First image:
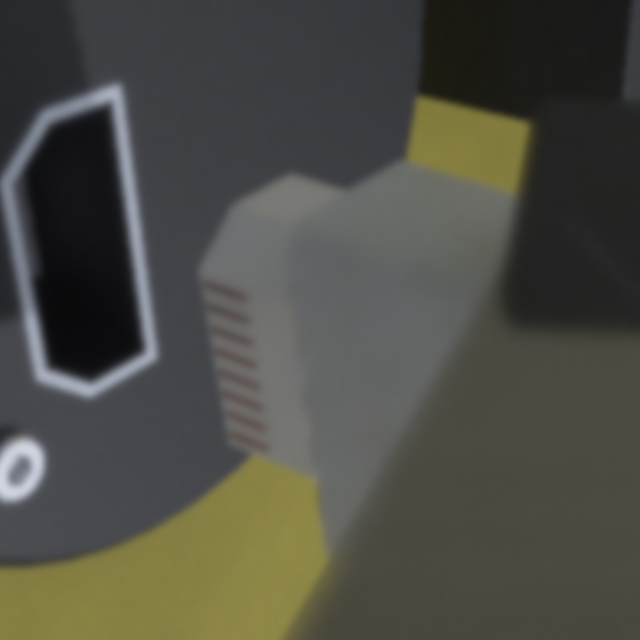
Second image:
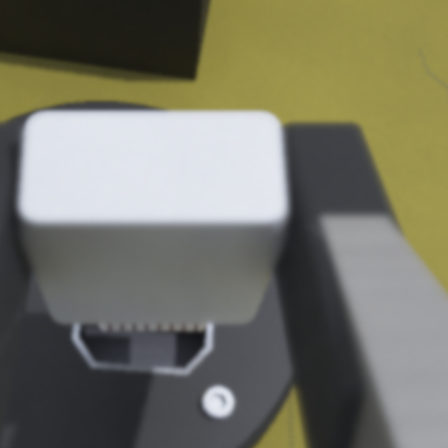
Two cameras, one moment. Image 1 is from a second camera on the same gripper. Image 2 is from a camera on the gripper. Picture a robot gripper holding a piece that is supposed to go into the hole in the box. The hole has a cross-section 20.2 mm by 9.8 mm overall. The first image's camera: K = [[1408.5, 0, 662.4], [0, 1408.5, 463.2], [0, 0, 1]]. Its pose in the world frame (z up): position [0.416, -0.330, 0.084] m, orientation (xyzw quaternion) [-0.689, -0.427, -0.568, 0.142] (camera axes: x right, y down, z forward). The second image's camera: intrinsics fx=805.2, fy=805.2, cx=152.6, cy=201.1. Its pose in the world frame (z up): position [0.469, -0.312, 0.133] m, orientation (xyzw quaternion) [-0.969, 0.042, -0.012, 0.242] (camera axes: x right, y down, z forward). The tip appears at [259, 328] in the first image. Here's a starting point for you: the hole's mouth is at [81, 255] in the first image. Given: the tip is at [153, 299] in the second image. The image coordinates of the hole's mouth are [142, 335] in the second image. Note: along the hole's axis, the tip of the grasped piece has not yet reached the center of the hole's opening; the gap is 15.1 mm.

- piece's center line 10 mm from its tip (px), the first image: [376, 372]
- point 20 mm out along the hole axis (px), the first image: [314, 328]
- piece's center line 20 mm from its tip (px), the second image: [153, 249]
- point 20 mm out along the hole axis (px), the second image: [141, 287]
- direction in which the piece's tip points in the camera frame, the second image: [0.00, 0.41, 0.91]
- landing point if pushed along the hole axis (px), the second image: [152, 334]
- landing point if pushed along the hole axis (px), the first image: [88, 274]

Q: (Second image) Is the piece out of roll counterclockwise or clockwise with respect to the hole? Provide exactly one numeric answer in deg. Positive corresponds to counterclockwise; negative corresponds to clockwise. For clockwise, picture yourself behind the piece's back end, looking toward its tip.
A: 4

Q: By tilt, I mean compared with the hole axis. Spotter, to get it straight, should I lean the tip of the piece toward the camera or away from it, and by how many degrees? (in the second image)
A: Toward the camera, 4°

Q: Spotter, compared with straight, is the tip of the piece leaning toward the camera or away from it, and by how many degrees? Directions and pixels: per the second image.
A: Away from the camera, 4°

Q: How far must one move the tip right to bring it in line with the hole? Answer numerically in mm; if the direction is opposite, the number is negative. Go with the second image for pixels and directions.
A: -1.6

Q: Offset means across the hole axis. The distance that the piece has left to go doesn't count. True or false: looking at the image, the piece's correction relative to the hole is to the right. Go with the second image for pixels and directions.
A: False

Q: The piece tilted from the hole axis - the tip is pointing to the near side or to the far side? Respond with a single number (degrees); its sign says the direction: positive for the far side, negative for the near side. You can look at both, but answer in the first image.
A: 3

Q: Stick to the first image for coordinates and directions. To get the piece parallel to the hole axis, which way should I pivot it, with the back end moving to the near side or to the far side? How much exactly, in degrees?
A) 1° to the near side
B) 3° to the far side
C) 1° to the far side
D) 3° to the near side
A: B
